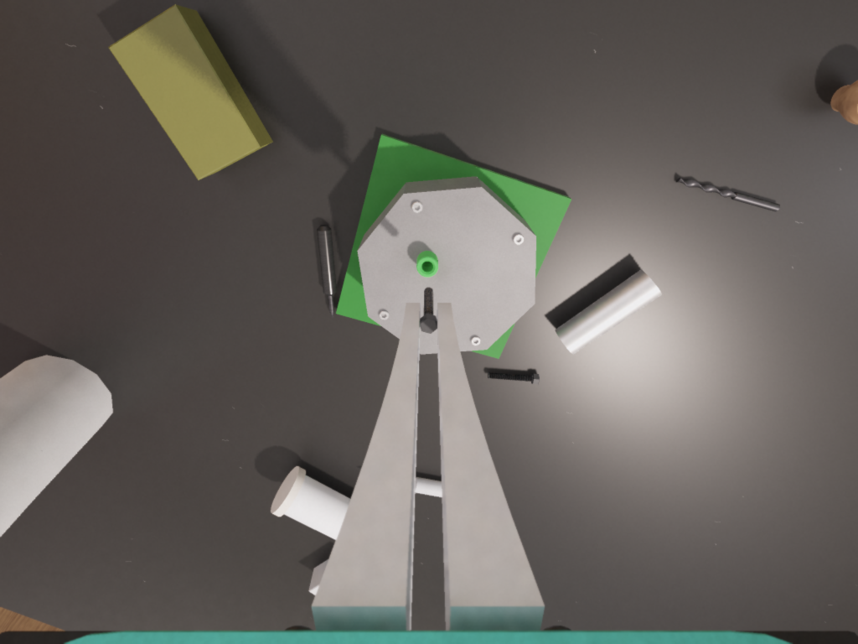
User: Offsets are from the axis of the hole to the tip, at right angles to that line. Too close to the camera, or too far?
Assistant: Too far.

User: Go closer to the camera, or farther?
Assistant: Closer.
